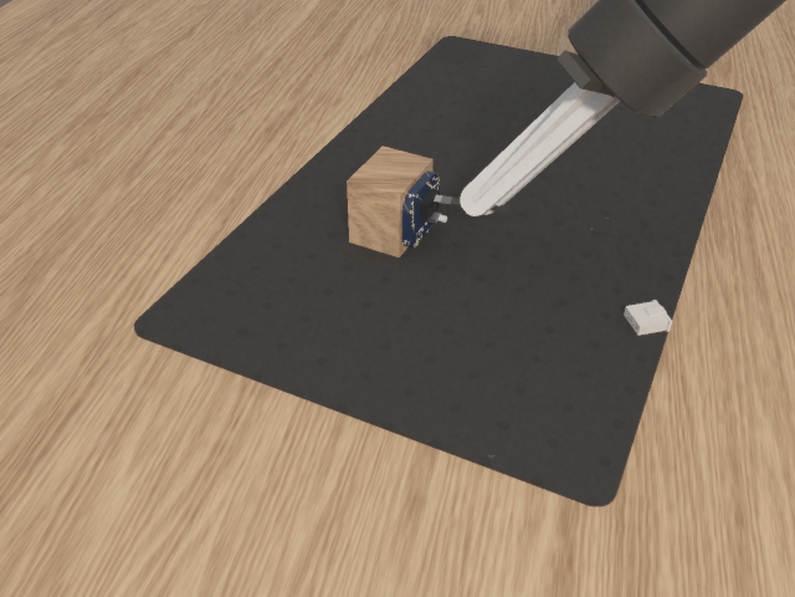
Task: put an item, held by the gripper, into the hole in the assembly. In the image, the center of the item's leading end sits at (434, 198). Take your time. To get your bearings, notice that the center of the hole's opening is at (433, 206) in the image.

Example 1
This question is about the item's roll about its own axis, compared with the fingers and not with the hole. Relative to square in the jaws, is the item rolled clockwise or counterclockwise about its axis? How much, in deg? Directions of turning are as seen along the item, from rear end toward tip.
Unclear from this view: somewhere between 0° and 48° counterclockwise. A closer look or another angle would help.
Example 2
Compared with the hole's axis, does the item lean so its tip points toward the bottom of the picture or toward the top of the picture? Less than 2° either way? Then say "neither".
Down
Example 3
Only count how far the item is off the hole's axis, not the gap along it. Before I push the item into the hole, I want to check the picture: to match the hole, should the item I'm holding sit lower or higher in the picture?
lower
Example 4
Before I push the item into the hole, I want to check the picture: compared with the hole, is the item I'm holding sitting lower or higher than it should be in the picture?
higher
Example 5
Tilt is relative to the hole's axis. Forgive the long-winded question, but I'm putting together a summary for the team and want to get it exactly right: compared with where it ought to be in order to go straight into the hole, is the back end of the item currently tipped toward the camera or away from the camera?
Away
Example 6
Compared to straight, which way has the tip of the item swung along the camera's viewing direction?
Toward the camera
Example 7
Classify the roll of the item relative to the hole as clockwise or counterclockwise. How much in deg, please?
Can't tell exactly from this view: somewhere between 30° clockwise and 18° counterclockwise. I'd look again from closer, or from another side.
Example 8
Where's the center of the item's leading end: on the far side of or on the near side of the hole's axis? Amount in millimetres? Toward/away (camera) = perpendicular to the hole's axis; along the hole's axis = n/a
Hard to tell from this view: somewhere between 11.0 mm to the near side and 1.0 mm to the near side. A closer look or another angle would help.
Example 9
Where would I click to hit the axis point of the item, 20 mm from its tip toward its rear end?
(468, 203)
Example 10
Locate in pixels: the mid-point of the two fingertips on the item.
(470, 208)
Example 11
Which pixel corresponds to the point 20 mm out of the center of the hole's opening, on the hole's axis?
(464, 214)
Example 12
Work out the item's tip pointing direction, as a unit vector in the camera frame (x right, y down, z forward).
[-0.97, -0.17, 0.20]
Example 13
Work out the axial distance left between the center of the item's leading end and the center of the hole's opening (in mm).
0.9
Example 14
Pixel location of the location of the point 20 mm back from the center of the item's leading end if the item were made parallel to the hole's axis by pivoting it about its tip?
(466, 207)
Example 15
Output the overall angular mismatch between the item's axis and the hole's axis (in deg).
12
